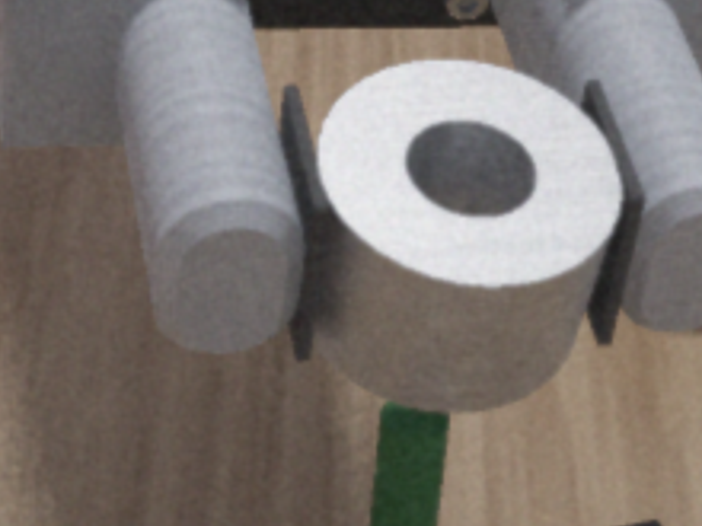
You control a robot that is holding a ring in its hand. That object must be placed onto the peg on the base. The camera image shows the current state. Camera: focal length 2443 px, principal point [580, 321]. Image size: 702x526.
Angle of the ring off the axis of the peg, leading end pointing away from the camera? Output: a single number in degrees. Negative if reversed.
14
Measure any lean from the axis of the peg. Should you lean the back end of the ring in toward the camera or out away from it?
away
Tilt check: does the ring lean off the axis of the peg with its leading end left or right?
Left
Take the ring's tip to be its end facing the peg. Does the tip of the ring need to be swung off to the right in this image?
Yes.
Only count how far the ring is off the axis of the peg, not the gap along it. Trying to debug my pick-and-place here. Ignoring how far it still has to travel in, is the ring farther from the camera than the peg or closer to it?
Closer
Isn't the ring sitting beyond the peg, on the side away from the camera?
No
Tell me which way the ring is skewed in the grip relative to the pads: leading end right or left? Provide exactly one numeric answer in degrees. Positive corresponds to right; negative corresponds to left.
-1
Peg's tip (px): [415, 415]
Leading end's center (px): [437, 300]
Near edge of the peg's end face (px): [412, 437]
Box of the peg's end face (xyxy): [380, 394, 450, 437]
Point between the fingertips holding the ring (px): [470, 282]
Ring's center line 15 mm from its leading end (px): [463, 198]
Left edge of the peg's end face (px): [380, 412]
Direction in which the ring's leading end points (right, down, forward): [-0.21, 0.63, 0.74]
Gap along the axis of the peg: 0.0173 m
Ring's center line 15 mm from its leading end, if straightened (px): [451, 172]
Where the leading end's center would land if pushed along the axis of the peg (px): [421, 437]
